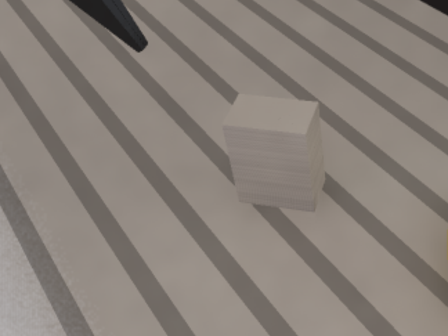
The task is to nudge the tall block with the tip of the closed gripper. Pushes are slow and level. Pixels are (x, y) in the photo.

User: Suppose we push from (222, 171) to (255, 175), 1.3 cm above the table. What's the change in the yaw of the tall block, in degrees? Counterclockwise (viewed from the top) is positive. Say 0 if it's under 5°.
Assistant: 0
